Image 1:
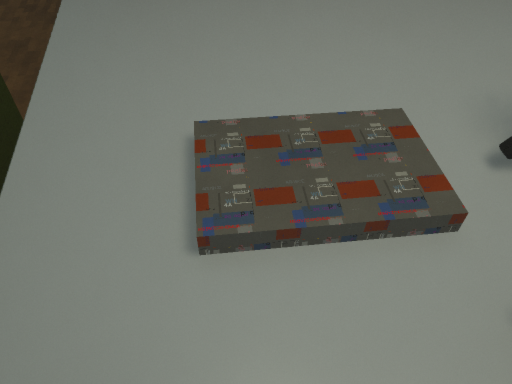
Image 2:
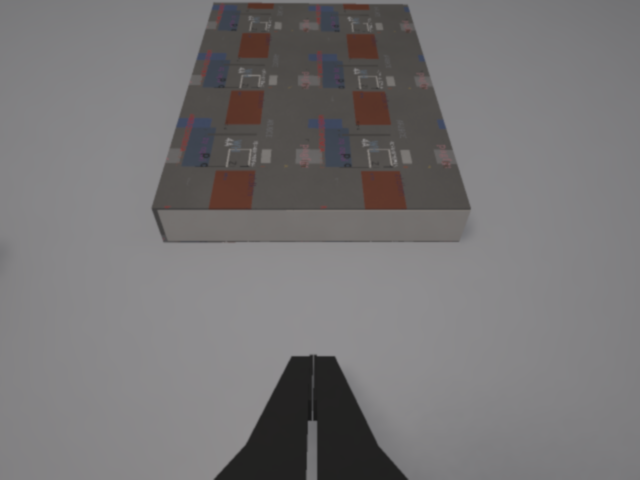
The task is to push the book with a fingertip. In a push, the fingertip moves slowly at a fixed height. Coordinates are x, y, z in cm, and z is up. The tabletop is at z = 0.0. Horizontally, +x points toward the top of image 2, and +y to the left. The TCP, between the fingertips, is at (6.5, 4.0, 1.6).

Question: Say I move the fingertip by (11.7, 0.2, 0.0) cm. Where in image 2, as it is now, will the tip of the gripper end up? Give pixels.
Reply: (310, 135)

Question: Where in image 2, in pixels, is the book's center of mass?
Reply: (311, 97)

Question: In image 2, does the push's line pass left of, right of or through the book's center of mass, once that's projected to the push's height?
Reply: Through it

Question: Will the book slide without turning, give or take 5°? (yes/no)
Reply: yes
